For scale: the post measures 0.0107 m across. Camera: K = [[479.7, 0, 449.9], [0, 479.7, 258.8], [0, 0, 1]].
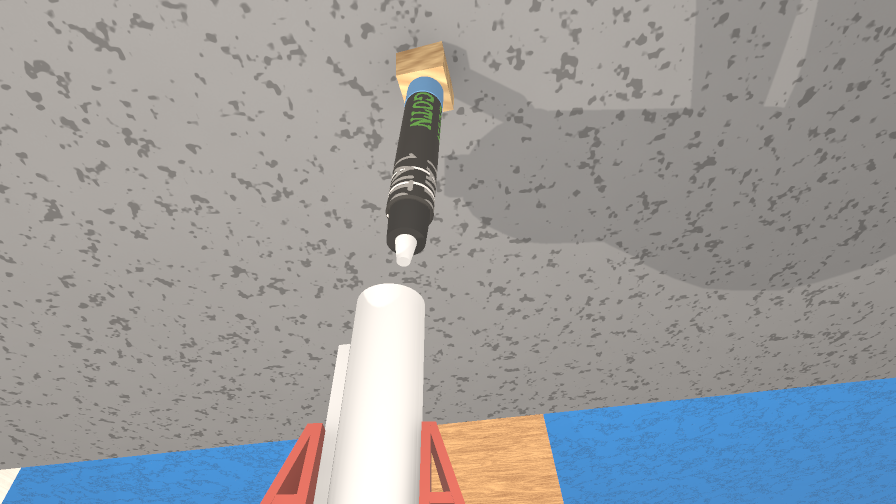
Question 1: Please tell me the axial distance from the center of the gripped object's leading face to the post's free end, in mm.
11.3
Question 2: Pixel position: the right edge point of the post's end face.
[410, 262]
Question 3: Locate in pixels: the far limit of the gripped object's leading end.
[388, 324]
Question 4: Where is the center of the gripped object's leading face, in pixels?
[391, 304]
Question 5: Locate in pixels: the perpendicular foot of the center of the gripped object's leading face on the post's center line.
[398, 299]
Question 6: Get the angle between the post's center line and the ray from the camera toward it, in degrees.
47
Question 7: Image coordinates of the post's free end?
[403, 261]
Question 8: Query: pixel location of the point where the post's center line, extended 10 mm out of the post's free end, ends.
[399, 294]
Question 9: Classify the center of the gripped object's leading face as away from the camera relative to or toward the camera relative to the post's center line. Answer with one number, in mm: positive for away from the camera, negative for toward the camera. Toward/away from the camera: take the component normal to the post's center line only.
2.2
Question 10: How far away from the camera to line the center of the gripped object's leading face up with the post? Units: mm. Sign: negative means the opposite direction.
-2.2
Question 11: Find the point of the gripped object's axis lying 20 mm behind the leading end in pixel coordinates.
[384, 386]
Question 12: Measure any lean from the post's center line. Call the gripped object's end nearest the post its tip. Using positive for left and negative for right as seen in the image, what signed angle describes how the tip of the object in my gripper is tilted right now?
3°
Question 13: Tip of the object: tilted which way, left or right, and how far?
3° to the left
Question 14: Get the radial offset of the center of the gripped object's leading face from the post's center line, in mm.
2.6
